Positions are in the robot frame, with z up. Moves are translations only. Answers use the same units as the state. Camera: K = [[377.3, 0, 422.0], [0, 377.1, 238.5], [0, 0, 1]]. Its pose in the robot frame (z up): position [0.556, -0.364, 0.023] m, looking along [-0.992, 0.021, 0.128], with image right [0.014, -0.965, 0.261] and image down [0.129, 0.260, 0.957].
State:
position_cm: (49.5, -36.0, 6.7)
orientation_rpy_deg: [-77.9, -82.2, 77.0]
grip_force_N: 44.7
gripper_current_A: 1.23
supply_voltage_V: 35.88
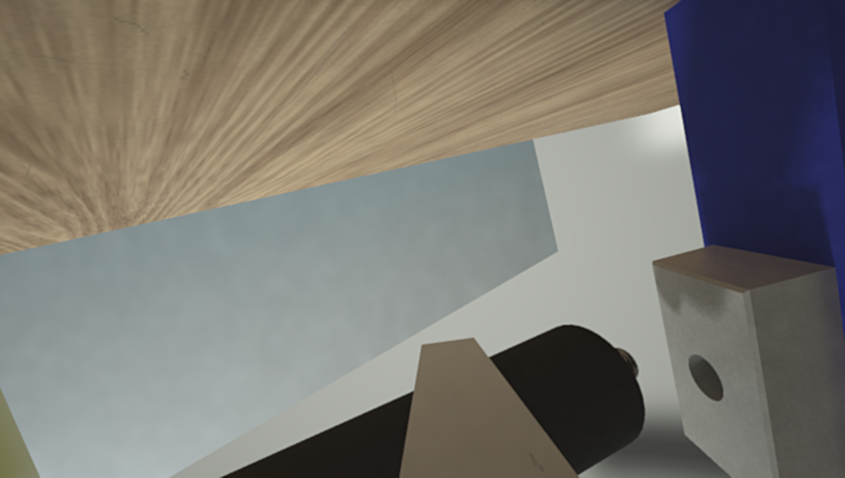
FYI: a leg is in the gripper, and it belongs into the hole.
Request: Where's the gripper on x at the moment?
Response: 49.5
